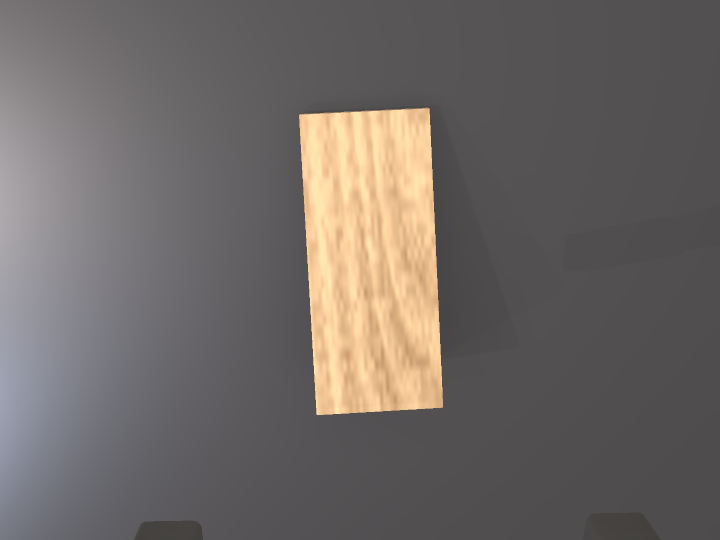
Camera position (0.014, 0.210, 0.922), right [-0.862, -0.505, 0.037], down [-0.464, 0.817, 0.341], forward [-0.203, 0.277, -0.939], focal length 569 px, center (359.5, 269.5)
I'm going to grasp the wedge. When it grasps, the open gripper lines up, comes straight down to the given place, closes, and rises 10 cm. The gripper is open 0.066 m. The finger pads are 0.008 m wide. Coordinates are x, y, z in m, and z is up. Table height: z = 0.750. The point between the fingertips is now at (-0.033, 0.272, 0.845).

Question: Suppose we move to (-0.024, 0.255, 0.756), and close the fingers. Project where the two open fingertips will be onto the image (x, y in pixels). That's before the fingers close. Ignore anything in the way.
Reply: (264, 265) and (477, 265)

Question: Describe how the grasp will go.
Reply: It's held firmly, and lifts cleanly.

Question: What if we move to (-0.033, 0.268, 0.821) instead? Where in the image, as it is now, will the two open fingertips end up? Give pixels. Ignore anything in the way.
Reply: (238, 438) and (548, 435)

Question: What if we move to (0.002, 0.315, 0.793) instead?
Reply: (54, 451) and (304, 447)
